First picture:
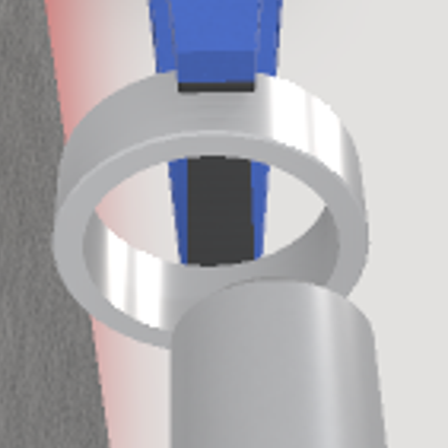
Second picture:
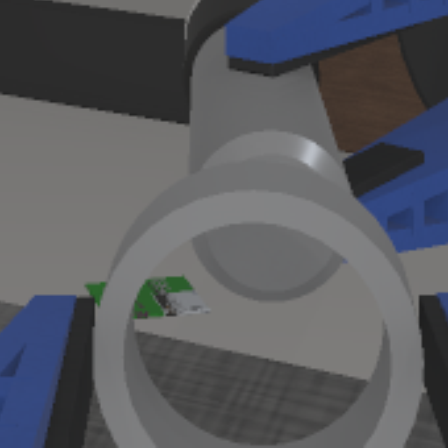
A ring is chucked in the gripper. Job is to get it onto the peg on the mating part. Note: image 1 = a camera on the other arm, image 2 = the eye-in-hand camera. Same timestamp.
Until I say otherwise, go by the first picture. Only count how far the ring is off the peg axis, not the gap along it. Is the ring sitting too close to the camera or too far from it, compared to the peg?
Too far

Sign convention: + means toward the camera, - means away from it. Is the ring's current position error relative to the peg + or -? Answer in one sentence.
The error is -.

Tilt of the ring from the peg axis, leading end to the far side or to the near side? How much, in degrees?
3.1 degrees to the near side

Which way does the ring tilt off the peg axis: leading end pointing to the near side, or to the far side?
Near side

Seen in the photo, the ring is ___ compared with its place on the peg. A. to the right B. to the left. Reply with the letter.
B

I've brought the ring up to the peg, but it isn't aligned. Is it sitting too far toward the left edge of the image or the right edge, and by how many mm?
The left edge, 6 mm
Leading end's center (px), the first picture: [211, 249]
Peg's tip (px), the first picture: [271, 328]
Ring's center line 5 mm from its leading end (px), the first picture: [210, 211]
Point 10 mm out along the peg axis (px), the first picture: [266, 241]
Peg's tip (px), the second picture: [272, 222]
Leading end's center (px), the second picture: [257, 316]
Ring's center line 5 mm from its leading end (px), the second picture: [257, 339]
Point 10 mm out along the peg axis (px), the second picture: [277, 258]
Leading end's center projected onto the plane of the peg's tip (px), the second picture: [253, 273]
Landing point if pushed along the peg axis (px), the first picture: [212, 343]
